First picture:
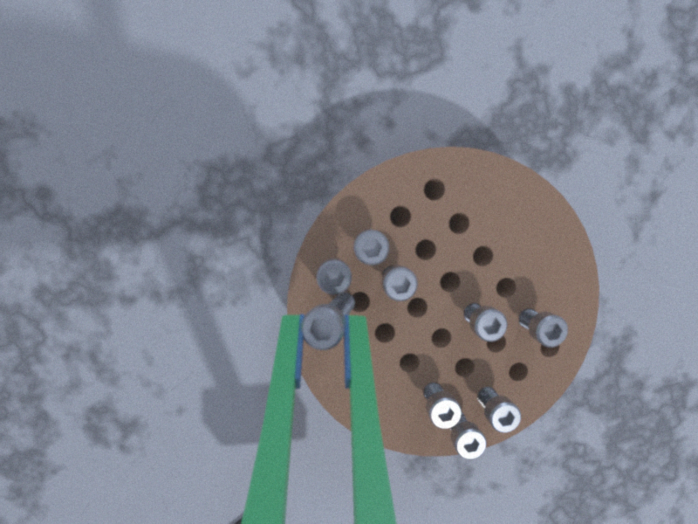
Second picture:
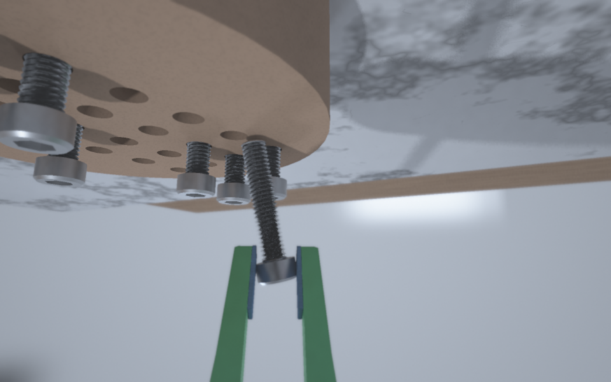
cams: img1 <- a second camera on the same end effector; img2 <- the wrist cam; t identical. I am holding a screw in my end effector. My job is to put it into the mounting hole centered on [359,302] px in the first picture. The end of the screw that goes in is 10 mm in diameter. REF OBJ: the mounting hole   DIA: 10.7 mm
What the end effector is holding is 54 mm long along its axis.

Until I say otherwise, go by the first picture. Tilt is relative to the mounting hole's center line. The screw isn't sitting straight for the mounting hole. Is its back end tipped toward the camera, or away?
Toward
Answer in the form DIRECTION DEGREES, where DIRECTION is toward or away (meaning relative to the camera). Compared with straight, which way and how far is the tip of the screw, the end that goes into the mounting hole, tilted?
away 7
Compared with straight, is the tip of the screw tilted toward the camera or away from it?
The tip is tilted 7° away from the camera.
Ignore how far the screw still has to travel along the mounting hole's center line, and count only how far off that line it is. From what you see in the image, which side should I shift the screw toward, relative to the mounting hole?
The right
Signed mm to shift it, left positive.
-7.1 mm
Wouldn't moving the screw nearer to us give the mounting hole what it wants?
No
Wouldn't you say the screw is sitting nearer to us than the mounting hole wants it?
Yes
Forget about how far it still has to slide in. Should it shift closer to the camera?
No
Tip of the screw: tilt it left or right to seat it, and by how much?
Left by 10°
